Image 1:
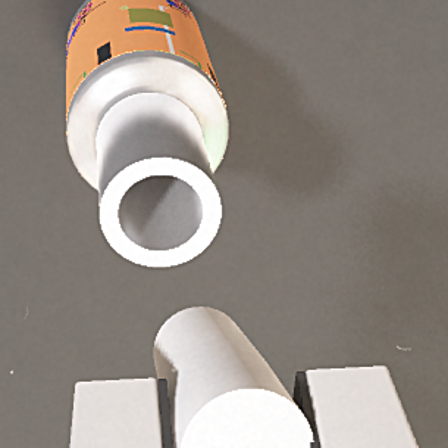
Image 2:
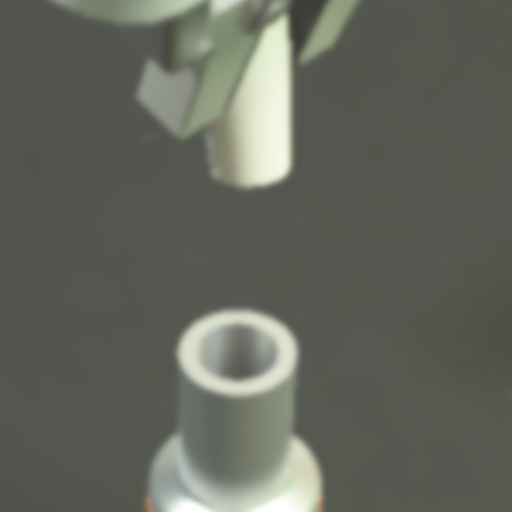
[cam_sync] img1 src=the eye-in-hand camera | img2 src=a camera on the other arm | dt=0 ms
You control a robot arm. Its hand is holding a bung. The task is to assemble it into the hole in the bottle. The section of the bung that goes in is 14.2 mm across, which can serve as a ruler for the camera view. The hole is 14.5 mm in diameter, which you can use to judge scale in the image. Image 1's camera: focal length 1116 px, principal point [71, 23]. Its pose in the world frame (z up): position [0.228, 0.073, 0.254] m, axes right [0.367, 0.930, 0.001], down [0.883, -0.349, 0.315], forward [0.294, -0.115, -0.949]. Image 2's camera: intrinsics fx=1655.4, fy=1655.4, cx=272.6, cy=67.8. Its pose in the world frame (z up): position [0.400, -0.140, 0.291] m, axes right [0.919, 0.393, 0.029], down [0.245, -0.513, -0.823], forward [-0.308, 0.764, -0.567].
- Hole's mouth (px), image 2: [237, 351]
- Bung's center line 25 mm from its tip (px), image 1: [241, 441]
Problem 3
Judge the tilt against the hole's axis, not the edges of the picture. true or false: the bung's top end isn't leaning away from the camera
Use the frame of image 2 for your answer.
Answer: false
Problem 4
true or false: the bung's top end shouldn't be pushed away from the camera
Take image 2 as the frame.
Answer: true
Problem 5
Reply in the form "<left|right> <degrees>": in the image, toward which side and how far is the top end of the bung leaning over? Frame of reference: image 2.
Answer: left 5
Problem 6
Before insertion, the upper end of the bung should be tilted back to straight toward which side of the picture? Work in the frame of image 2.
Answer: Right
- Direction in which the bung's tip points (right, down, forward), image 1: [-0.08, -0.12, 0.99]
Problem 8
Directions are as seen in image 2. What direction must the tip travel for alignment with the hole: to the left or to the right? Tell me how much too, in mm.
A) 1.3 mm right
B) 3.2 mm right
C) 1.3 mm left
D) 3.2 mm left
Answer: C
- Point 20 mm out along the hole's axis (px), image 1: [170, 276]
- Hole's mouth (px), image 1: [160, 213]
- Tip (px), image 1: [198, 350]
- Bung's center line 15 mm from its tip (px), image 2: [243, 83]
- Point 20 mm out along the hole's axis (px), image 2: [239, 265]
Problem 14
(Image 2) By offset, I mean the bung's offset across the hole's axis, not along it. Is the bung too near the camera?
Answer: No
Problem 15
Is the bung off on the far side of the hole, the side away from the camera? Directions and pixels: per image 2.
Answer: Yes
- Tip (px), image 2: [250, 168]
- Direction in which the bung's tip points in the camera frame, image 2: [0.06, 0.92, 0.39]
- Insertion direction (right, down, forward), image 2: [-0.03, 0.82, 0.57]
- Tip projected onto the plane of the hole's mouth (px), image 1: [173, 211]
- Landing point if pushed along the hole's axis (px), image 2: [245, 344]
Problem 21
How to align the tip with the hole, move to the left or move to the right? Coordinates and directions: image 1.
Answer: Left
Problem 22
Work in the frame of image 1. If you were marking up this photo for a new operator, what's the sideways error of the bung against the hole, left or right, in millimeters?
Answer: Right, 2.2 mm
